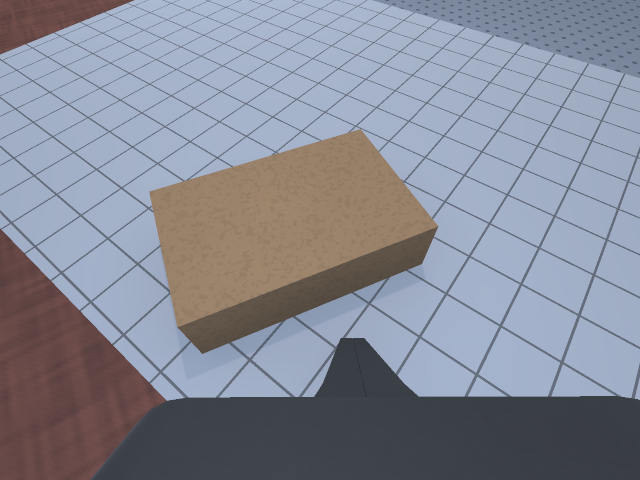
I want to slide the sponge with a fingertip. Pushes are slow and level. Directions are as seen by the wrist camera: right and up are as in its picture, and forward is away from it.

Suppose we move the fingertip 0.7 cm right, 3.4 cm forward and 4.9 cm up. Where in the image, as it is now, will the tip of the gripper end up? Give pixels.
(361, 217)

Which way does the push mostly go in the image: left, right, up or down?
up

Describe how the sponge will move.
It slides, and turns counterclockwise by about 30° (seen from above).

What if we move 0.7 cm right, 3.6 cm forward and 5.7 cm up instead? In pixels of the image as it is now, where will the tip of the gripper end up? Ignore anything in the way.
(360, 199)
